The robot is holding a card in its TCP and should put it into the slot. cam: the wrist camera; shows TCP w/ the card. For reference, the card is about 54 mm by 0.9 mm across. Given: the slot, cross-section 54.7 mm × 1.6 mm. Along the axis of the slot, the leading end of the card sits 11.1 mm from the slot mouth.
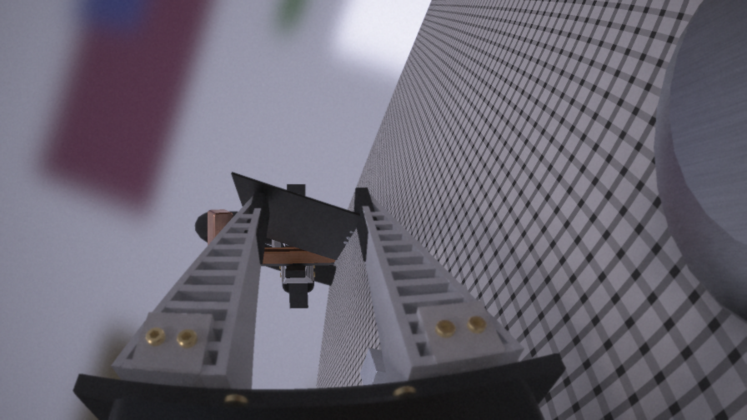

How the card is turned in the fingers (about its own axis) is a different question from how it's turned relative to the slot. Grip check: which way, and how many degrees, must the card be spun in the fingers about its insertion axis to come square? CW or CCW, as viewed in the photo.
CCW 18.9°
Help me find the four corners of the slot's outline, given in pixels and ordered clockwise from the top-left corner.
(252, 249), (335, 248), (335, 250), (252, 251)
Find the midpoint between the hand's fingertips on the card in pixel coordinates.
(311, 201)
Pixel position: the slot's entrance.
(294, 250)
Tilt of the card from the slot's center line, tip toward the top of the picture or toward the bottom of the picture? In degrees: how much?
down, 0.2°
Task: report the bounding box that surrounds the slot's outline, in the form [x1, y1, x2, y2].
[252, 248, 335, 251]
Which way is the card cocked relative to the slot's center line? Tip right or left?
left
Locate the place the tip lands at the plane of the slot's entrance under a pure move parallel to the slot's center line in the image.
(294, 250)
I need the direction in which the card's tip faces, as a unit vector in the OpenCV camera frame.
[-0.22, 0.32, 0.92]
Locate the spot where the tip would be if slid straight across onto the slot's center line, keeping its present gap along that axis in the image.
(293, 246)
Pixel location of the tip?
(293, 246)
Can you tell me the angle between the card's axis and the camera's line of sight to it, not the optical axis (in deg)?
13.2°
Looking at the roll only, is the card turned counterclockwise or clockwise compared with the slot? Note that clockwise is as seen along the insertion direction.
clockwise
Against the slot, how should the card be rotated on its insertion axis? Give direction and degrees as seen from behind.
Anticlockwise 18.9°
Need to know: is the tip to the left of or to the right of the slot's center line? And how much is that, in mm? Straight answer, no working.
right, 0.2 mm
